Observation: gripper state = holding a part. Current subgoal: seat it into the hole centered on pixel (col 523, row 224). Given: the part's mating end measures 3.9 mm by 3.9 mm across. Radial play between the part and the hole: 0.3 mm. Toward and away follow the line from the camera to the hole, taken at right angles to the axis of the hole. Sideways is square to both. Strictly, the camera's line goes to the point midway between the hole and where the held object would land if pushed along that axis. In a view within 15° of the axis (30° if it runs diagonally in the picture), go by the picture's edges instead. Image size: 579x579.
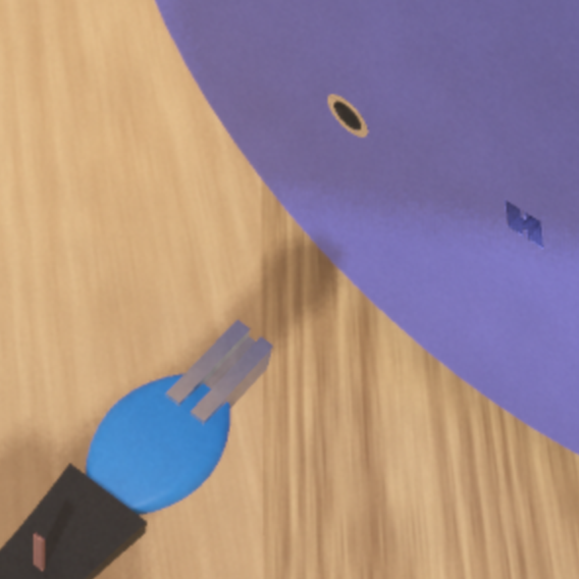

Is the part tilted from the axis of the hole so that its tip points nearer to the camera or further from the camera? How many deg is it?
further, 10.5°

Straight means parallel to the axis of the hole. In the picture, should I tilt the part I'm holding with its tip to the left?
No

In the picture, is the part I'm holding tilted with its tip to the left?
Yes

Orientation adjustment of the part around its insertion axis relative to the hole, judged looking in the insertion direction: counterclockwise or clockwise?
counterclockwise

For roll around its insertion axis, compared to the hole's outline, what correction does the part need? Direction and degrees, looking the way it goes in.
Counterclockwise 16.8°

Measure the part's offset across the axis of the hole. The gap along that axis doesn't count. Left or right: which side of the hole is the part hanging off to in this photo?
left

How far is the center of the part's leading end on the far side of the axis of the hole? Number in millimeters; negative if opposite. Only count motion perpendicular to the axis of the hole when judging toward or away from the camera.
-4

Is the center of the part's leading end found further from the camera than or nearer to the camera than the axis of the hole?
nearer
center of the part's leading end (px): (253, 343)
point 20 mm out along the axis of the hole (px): (383, 370)
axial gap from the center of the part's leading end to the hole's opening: 27 mm
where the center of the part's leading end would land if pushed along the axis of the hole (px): (463, 141)
